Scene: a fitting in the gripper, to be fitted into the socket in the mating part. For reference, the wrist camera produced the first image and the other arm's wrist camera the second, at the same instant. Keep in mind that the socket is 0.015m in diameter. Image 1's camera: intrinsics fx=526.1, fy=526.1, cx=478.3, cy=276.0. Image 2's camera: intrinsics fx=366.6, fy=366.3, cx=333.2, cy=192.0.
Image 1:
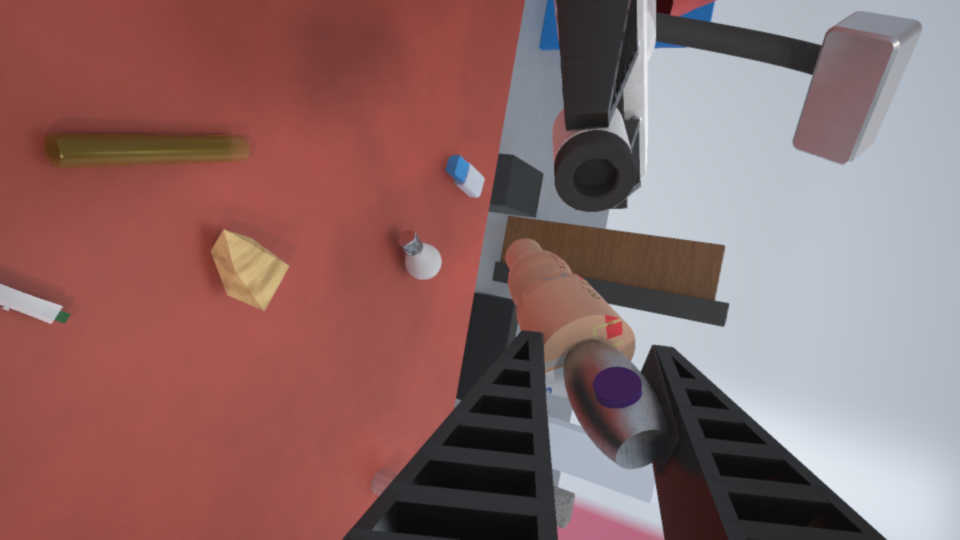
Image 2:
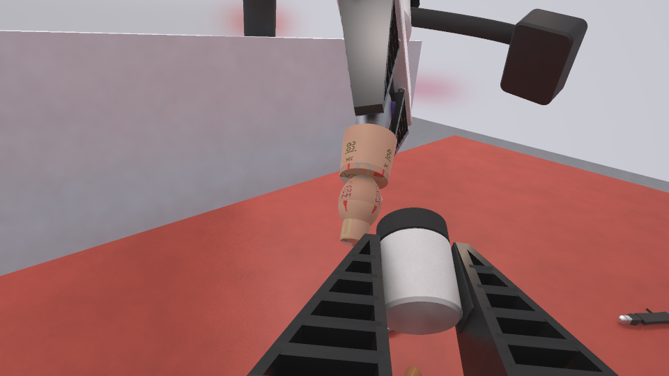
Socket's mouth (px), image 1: [595, 179]
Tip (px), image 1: [522, 254]
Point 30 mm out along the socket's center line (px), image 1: [603, 232]
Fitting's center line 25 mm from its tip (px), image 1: [545, 292]
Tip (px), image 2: [353, 242]
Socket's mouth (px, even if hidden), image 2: [410, 229]
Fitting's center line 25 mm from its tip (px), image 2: [361, 194]
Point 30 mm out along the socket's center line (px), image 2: [405, 176]
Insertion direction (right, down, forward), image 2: [-0.07, 0.73, -0.68]
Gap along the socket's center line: 10.7 mm
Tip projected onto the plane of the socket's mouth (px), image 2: [352, 262]
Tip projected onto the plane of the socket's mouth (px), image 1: [523, 235]

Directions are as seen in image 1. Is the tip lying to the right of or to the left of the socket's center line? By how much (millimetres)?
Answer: 26.1 mm left

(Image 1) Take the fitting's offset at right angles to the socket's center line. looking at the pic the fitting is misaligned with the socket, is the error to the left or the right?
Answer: to the left

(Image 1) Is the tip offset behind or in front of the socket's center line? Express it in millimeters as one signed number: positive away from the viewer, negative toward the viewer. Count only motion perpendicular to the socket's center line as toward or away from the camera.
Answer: 22.0

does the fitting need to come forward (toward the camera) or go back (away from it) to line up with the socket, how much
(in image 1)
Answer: forward, 22.0 mm

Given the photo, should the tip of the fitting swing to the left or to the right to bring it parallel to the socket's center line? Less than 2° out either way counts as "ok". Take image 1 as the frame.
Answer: Right

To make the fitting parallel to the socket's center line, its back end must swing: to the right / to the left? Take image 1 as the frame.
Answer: Left

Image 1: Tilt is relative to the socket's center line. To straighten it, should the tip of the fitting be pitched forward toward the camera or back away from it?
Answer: The tip should be pitched forward toward the camera.

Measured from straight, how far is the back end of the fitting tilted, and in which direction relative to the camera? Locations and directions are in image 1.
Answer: 7°, toward the camera

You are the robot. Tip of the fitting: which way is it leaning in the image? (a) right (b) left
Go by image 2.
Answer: b

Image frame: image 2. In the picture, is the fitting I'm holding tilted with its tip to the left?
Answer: Yes
